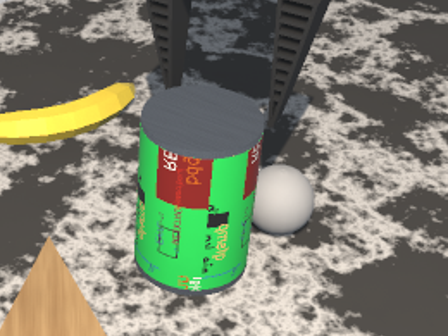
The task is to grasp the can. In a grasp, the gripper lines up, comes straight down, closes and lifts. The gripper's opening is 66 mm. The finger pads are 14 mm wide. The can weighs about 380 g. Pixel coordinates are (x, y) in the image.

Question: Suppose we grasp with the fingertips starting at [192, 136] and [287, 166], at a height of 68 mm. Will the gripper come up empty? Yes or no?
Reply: Yes
